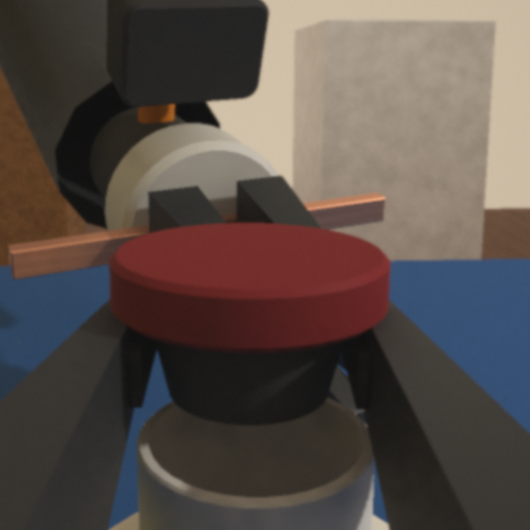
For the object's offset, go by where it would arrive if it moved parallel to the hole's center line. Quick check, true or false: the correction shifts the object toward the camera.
True

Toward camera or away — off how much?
10 mm away from the camera.

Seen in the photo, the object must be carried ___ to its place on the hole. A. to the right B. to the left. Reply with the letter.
A

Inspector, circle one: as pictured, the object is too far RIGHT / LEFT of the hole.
Left

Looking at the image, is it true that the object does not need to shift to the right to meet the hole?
No
